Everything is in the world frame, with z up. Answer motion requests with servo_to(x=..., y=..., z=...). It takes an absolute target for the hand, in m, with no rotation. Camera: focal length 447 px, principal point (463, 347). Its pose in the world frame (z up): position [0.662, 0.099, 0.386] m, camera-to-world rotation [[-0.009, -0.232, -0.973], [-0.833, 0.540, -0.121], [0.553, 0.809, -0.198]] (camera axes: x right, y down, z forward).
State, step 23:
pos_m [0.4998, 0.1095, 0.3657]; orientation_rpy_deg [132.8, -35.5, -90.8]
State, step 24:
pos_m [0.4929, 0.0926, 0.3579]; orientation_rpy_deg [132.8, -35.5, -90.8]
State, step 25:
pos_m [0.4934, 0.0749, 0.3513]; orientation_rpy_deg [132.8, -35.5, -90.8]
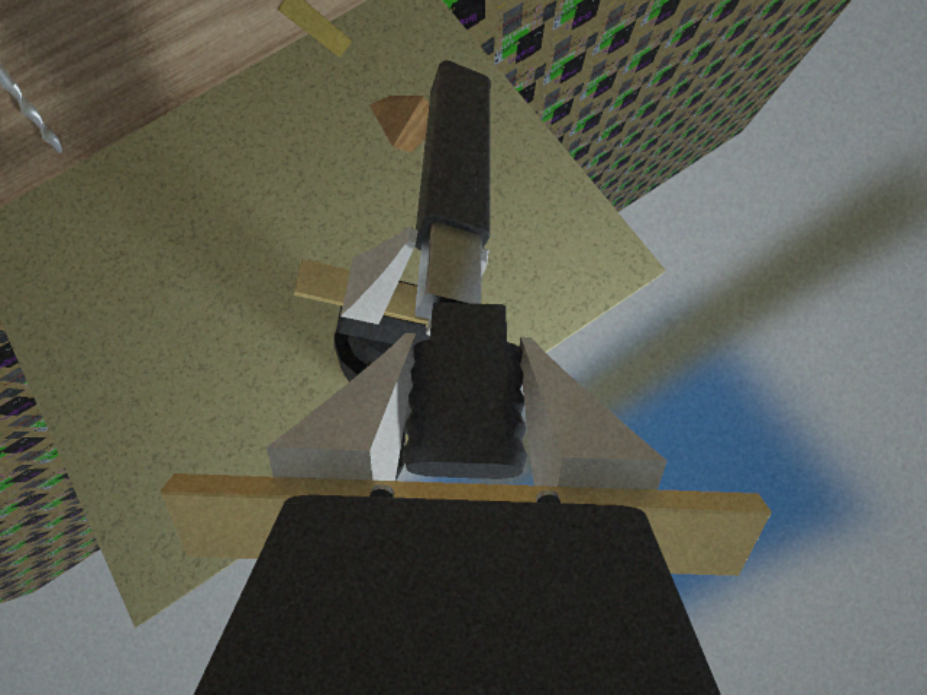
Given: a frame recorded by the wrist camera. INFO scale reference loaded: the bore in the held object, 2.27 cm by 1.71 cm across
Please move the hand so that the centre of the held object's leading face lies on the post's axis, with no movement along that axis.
servo_to(x=0.4968, y=0.0812, z=0.3457)
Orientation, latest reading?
[132.8, -35.5, -90.8]
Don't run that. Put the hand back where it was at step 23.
servo_to(x=0.4998, y=0.1095, z=0.3657)
